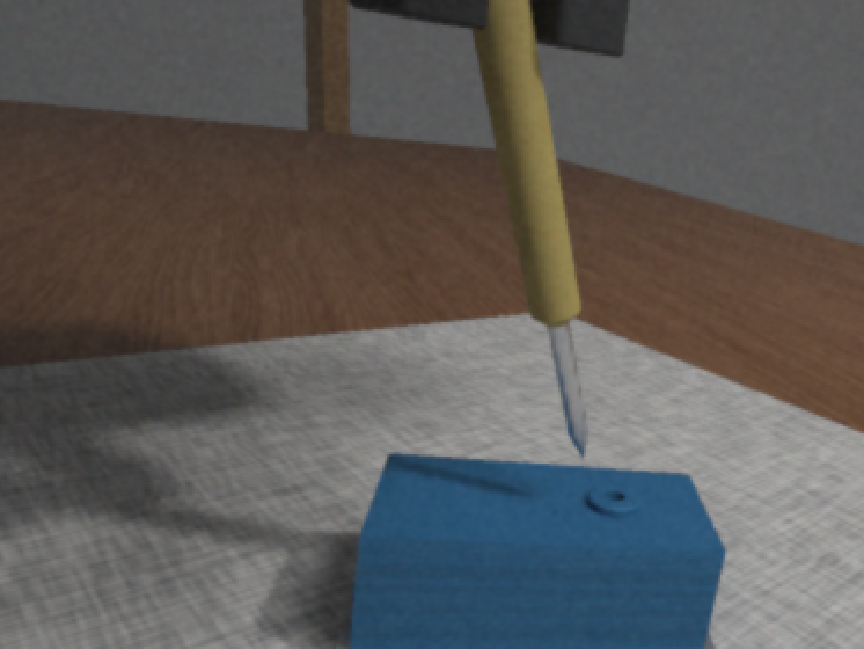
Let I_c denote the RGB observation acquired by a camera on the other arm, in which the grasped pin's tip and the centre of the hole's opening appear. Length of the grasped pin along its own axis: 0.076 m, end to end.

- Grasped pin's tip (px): (583, 456)
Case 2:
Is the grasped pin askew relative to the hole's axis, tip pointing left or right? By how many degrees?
Right, 16°
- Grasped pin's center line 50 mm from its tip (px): (528, 165)
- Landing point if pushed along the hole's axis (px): (575, 505)
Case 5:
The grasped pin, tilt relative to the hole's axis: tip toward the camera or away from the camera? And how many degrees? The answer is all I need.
Away, 13°
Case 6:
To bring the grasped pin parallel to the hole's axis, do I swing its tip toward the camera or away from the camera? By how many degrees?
Toward, 13°
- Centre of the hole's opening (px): (614, 496)
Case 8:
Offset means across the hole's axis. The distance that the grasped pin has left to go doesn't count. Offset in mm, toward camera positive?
5.9 mm
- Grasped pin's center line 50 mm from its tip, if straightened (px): (630, 160)
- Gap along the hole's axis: 9.4 mm
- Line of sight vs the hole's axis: 64°
